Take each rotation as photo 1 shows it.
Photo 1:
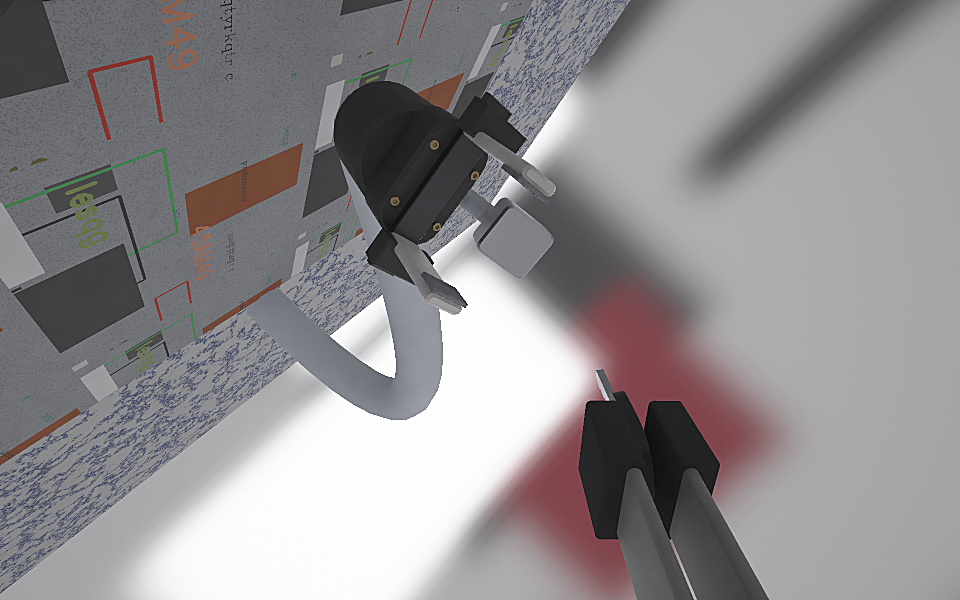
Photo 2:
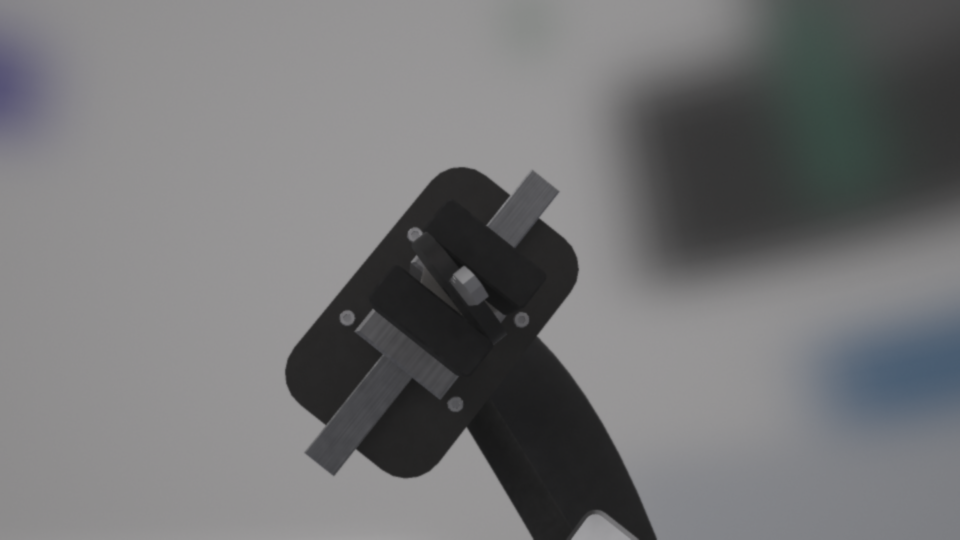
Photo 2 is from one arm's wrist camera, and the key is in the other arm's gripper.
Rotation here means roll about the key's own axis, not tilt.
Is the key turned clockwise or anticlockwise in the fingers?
Anticlockwise
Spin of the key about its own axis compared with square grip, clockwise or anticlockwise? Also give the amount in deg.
13° anticlockwise
